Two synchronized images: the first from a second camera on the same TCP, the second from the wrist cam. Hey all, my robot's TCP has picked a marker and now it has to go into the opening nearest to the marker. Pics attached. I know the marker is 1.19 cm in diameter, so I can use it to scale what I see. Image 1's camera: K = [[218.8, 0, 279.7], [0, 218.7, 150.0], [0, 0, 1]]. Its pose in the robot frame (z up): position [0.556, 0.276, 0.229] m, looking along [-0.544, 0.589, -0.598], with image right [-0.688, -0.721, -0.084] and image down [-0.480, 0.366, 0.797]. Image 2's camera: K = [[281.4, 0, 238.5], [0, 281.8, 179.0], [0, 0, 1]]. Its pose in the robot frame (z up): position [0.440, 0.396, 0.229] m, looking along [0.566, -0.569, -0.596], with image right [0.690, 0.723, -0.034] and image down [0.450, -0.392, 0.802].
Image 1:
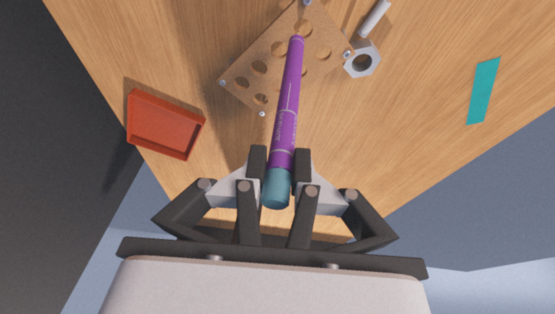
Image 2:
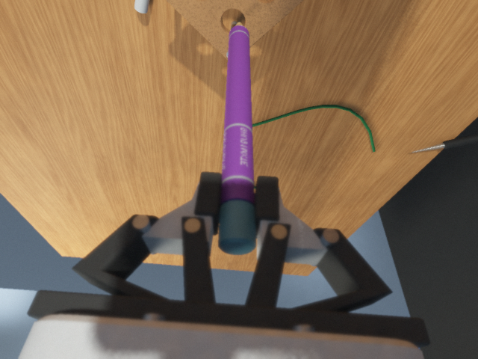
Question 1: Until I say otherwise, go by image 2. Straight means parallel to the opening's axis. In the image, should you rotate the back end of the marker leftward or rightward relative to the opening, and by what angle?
Leftward, 1.7°
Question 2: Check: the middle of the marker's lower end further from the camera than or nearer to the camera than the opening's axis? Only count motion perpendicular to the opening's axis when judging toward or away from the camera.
Nearer
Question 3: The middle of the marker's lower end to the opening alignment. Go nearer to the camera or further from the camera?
Further
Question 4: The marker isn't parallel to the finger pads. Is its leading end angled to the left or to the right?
Left
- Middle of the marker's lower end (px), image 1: [298, 31]
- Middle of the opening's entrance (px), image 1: [302, 29]
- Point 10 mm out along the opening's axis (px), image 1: [302, 35]
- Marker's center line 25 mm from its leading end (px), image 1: [295, 47]
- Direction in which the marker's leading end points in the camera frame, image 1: [0.11, -0.79, 0.60]
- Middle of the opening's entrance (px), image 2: [233, 22]
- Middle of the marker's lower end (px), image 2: [239, 21]
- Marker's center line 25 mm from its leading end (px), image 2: [239, 42]
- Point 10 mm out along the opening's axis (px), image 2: [232, 30]
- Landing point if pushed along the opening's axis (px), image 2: [239, 20]
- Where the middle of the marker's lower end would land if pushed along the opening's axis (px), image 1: [298, 30]
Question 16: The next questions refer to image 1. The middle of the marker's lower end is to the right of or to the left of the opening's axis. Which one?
Left
